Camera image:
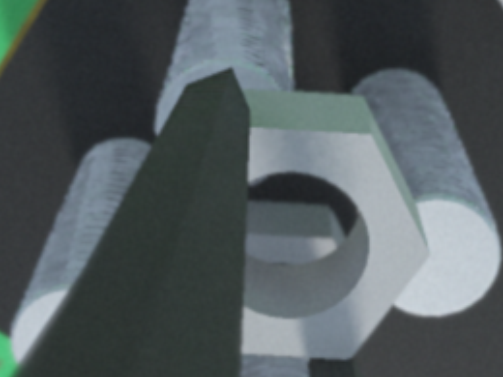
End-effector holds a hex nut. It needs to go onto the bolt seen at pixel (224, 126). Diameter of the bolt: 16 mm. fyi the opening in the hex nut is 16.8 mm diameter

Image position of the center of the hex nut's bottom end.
(288, 198)

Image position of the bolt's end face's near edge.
(227, 64)

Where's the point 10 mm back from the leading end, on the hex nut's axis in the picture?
(288, 232)

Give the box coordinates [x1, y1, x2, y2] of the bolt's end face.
[160, 64, 288, 186]

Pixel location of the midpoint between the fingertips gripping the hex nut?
(280, 235)

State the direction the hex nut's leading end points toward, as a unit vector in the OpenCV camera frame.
[0.00, -0.34, 0.94]

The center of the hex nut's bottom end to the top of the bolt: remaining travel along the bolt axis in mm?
0.2 mm

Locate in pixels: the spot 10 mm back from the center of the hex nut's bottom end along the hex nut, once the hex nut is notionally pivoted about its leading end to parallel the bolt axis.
(288, 232)

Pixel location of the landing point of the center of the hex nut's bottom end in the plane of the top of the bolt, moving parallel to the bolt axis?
(288, 197)

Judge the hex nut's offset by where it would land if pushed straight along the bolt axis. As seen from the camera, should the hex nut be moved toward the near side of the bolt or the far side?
near

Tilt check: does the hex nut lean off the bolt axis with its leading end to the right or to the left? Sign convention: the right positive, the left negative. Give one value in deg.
0
